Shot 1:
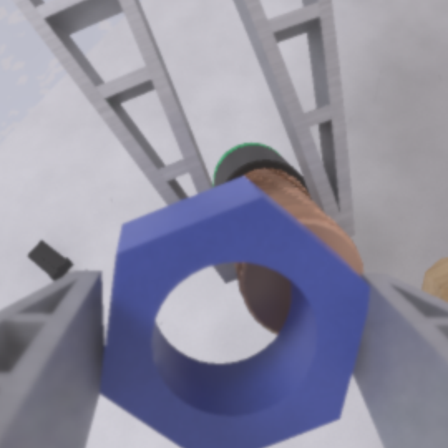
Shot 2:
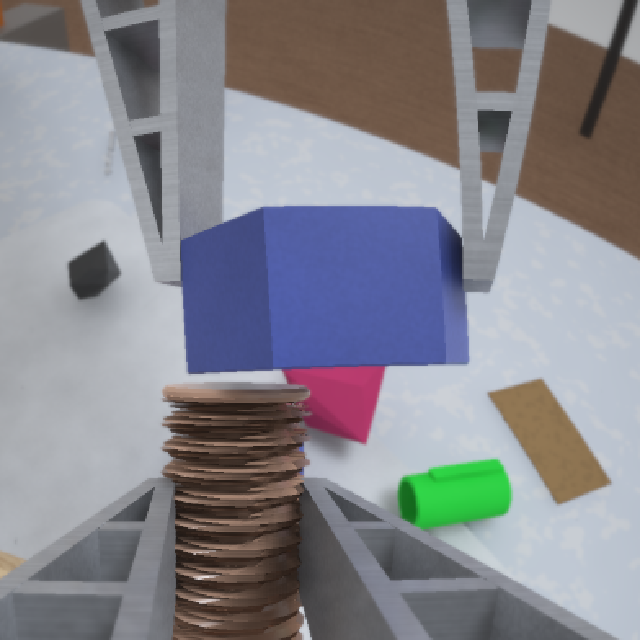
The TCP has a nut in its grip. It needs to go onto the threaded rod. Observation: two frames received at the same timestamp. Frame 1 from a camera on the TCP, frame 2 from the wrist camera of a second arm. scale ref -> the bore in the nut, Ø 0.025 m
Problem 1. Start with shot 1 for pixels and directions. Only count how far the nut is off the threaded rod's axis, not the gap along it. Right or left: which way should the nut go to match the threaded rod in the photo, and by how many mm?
Right, 15 mm
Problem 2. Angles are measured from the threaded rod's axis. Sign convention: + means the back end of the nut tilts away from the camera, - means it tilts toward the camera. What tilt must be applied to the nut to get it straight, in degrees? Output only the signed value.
-2
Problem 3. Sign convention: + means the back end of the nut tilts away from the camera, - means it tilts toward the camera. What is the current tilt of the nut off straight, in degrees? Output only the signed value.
+2
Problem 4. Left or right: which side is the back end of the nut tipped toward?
Right
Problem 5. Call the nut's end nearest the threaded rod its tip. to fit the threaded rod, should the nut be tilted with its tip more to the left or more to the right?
right
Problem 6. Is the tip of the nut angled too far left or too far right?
Too far left
